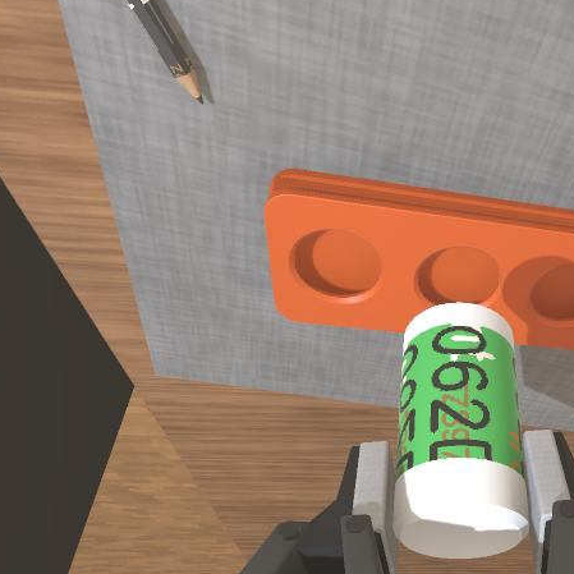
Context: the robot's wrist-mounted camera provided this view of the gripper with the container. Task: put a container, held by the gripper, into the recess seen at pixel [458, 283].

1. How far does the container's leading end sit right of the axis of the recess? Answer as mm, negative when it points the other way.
-1.4

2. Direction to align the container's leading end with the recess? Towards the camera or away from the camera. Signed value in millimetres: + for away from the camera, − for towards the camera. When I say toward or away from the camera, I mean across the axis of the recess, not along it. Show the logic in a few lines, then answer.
Leading end at (458, 338), recess at (458, 283)
Gap along the axis ≈ 70.2 mm
Pushed straight in, it lands at (450, 206)
Its miss has a component of 77.0 px towards the camera
Scale that way ≈ 1.9 px/mm
Offset = 77.0 / 1.9 = 40.5 mm
So: +40.5

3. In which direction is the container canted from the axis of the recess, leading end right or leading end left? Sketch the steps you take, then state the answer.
Leading end at (458, 338)
50 mm back along its center line: (460, 472)
If it were straight, that would be at (466, 472)
The difference has a component of 6.1 px left
At about 3.59 px/mm, that's 6.1 / 3.59 = 1.7 mm
Its rear end leans asin(1.7 / 50) = 2° that way, so its leading end points right
So: Right

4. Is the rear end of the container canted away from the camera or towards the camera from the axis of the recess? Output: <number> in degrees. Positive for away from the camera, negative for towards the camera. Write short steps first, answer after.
If it were straight, the container would be seen about 48° from end-on
It's seen about 48° from end-on
Its rear end leans 48 - 48 = 0°
So: 0
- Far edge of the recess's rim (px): (460, 312)
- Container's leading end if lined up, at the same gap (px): (466, 407)
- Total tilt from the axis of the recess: 2°
